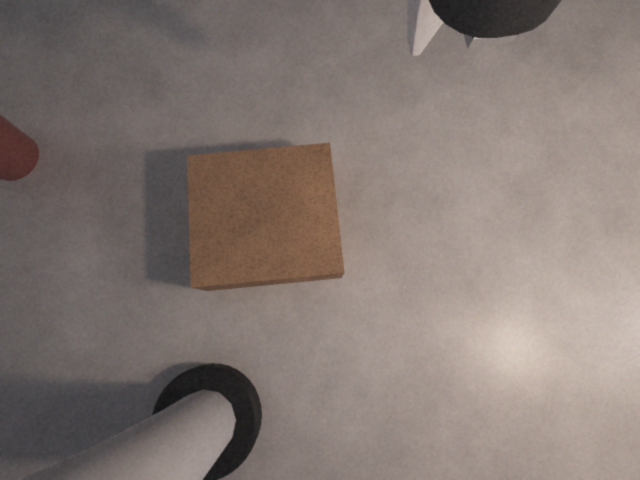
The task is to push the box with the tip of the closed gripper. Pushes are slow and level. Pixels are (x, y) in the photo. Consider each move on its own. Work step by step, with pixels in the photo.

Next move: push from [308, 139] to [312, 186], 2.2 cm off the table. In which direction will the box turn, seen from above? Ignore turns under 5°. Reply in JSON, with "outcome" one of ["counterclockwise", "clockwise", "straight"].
Center of mass: [267, 218]
Looking along the push, its line passes 4.5 cm left of the center of mass.
Pushing on the left turns it clockwise.
Answer: {"outcome": "clockwise"}

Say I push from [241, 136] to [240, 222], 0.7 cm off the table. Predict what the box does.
Center of mass: [267, 218]
Looking along the push, its line passes 2.8 cm right of the center of mass.
Pushing on the right turns it counterclockwise.
Answer: It slides, and turns counterclockwise by about 25° (seen from above).

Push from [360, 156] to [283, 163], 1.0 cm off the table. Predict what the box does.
Center of mass: [267, 218]
Looking along the push, its line passes 5.8 cm right of the center of mass.
Pushing on the right turns it counterclockwise.
Answer: It slides, and turns counterclockwise by about 25° (seen from above).

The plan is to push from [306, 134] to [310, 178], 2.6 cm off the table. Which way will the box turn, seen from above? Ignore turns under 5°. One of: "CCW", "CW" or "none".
Center of mass: [267, 218]
Looking along the push, its line passes 4.3 cm left of the center of mass.
Pushing on the left turns it clockwise.
Answer: CW

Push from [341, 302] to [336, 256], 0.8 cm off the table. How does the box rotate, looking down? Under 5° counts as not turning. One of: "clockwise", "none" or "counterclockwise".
Center of mass: [267, 218]
Looking along the push, its line passes 6.0 cm right of the center of mass.
Pushing on the right turns it counterclockwise.
Answer: counterclockwise

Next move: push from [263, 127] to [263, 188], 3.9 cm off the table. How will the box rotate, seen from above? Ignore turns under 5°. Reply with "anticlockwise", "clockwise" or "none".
Center of mass: [267, 218]
Looking along the push, its line passes 0.1 cm right of the center of mass.
That leaves almost no lever to turn it.
Answer: none

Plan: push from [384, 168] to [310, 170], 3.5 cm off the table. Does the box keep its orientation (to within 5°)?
Center of mass: [267, 218]
Looking along the push, its line passes 4.2 cm right of the center of mass.
Pushing on the right turns it counterclockwise.
Answer: No
